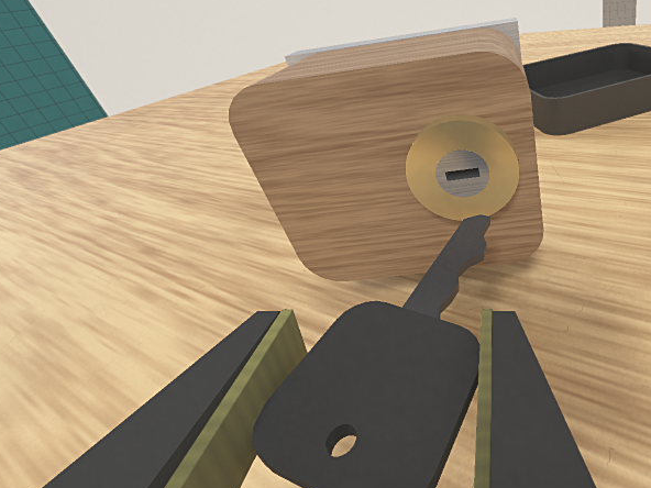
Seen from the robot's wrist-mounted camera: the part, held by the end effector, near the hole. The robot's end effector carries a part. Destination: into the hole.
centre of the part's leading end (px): (485, 219)
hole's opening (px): (462, 174)
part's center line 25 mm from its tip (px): (439, 292)
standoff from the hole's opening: 14.2 mm
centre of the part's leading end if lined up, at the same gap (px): (458, 202)
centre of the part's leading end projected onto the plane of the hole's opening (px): (486, 190)
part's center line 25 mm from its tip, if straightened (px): (483, 294)

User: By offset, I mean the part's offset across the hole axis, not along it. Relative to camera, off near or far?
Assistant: Far

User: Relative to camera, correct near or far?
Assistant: Near

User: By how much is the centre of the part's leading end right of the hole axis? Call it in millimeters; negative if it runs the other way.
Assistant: +6.9

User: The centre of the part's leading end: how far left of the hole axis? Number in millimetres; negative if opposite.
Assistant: -6.9

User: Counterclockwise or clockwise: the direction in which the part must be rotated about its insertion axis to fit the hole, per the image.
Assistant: counterclockwise

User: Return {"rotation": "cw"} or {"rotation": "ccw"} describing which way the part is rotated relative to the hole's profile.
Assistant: {"rotation": "cw"}

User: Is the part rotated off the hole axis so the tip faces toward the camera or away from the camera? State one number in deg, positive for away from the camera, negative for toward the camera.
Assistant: -5

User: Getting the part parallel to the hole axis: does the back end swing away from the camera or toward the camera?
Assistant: toward

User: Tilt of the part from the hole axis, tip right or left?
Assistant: right

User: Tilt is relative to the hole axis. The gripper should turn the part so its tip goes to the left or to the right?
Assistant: So the tip goes to the left.
